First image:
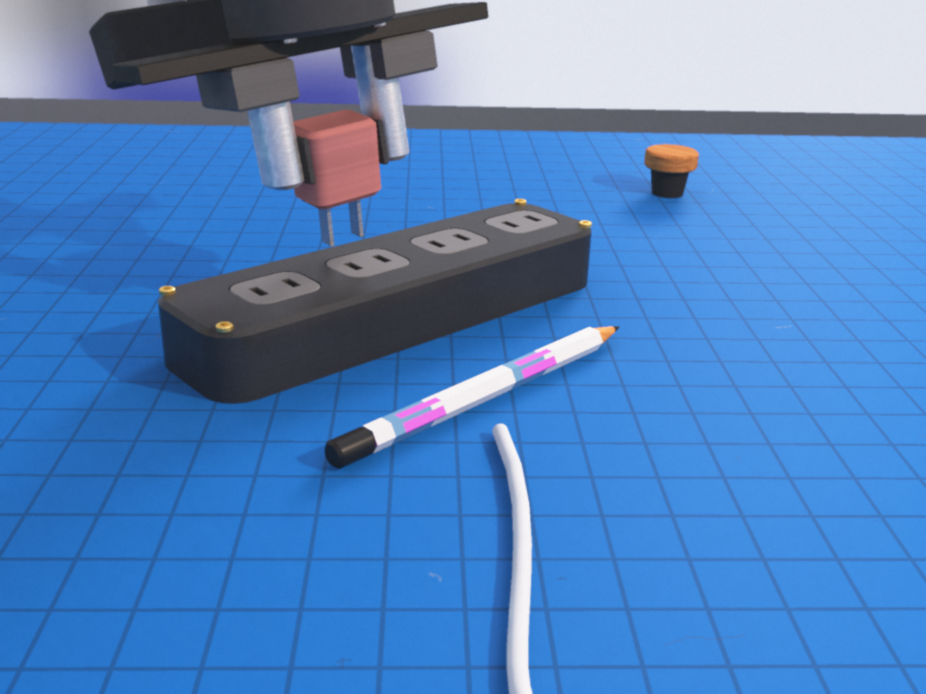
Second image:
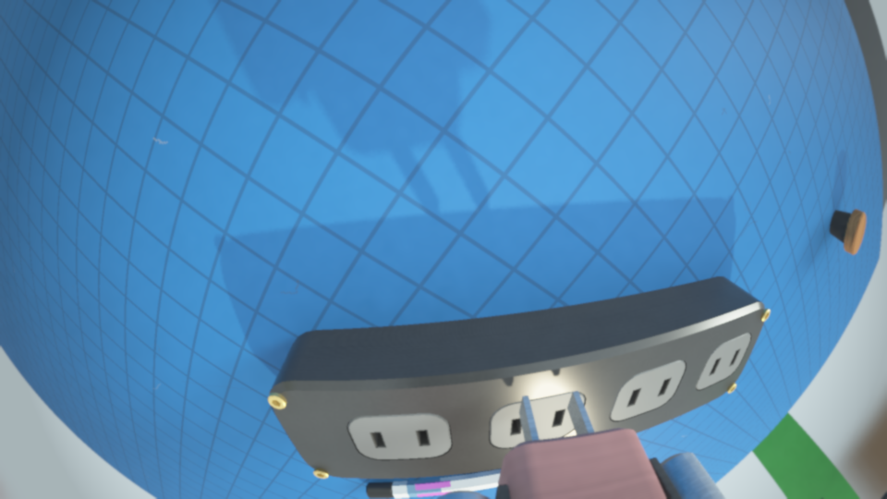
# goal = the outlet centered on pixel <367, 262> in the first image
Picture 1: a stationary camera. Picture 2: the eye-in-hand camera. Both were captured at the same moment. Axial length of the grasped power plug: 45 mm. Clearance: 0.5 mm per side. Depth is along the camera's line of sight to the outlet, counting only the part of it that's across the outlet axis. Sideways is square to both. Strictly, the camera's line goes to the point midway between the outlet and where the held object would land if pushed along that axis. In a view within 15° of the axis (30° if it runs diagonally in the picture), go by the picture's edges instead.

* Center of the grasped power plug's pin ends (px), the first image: (342, 239)
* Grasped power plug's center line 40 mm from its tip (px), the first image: (332, 133)
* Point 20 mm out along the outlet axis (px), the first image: (366, 209)
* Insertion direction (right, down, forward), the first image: [-0.02, 0.90, 0.43]
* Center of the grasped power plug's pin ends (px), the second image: (548, 401)
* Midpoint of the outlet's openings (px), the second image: (537, 422)
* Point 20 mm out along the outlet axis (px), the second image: (558, 480)
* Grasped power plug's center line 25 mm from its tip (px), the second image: (573, 488)
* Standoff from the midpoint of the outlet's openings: 4.5 mm
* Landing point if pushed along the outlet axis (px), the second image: (543, 388)
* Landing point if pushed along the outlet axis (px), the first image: (343, 251)
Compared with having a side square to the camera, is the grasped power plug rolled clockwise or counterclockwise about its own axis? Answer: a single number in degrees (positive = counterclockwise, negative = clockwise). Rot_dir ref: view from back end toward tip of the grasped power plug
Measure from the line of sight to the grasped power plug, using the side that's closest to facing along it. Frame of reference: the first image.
+30
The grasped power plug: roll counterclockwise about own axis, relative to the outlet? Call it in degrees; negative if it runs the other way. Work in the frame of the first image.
-4
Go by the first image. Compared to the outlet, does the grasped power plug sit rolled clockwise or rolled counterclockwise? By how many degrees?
Clockwise, 4 degrees
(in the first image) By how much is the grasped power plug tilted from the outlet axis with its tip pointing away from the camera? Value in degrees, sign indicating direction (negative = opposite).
+3
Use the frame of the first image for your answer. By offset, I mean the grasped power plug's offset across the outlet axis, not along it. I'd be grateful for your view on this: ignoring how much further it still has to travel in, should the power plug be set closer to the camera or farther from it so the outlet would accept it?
closer
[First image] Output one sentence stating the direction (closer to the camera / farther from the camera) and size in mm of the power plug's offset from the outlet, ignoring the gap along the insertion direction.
The power plug is 11.9 mm farther from the camera.
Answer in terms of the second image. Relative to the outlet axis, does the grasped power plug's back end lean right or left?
Left
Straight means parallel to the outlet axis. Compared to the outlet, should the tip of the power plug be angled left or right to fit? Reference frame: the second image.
Left.
